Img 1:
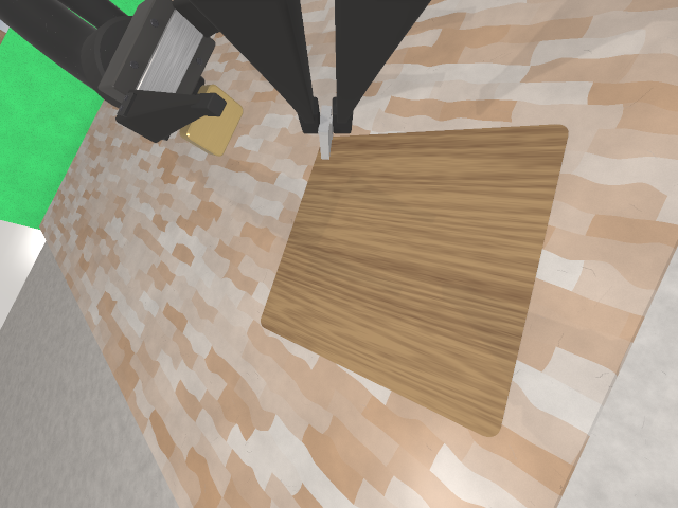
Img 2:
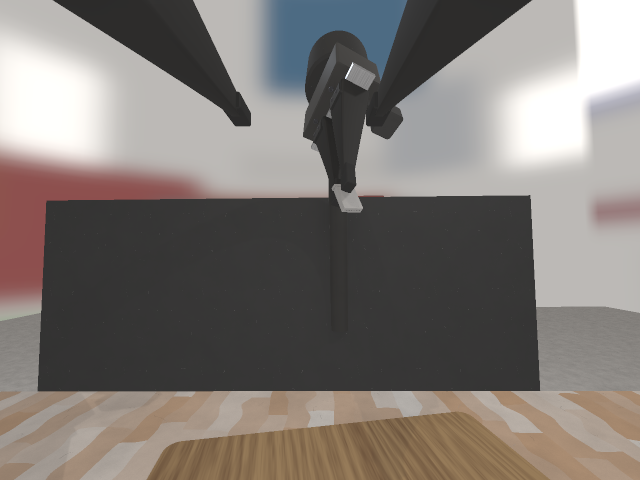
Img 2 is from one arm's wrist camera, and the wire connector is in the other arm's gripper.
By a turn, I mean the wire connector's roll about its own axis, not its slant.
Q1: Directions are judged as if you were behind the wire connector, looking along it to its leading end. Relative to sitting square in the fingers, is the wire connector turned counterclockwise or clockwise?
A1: Clockwise
